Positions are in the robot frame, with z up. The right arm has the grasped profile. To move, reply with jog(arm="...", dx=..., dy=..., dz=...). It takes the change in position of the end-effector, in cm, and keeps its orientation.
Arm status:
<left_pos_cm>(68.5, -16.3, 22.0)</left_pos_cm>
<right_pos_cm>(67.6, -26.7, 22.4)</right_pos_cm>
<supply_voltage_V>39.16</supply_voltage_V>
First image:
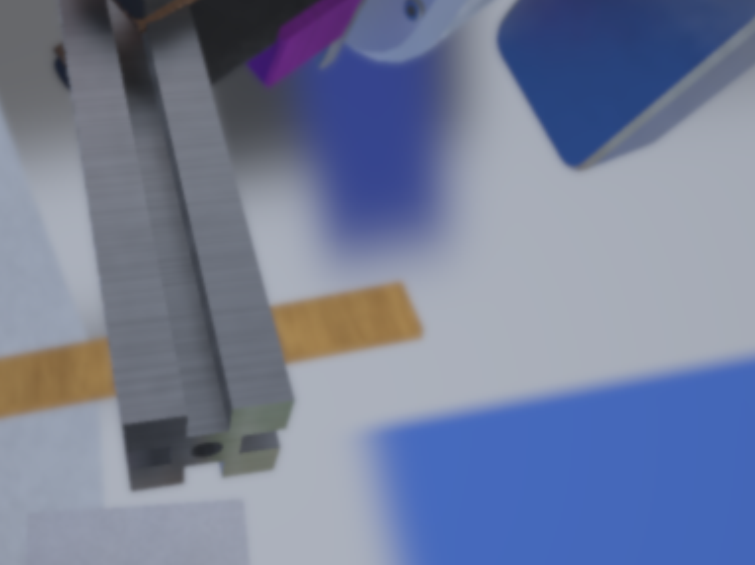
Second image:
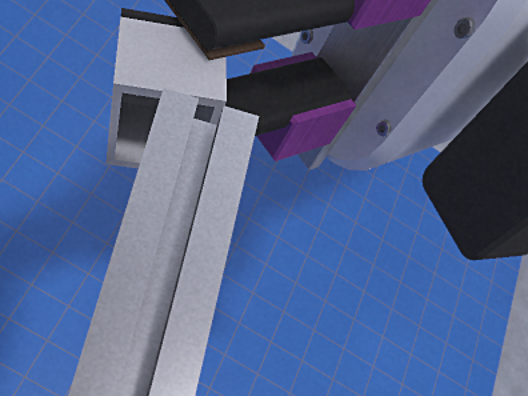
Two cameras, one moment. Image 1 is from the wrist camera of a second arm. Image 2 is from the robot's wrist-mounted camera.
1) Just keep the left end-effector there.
jog(arm="left", dx=0.0, dy=0.0, dz=0.0)
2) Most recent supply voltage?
39.16 V
